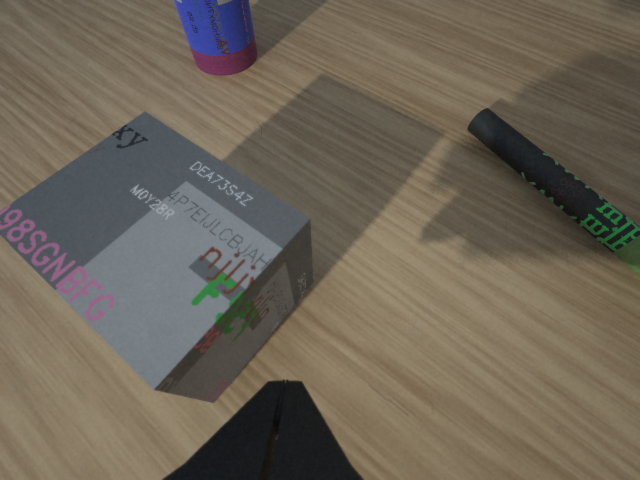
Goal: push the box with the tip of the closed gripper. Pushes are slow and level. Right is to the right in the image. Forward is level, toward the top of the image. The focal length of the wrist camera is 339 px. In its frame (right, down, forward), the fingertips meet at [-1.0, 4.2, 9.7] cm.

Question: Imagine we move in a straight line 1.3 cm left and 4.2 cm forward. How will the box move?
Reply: It slides, and turns counterclockwise by about 10° (seen from above).

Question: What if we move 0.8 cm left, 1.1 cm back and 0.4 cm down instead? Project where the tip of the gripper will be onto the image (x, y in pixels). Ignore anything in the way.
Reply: [257, 429]
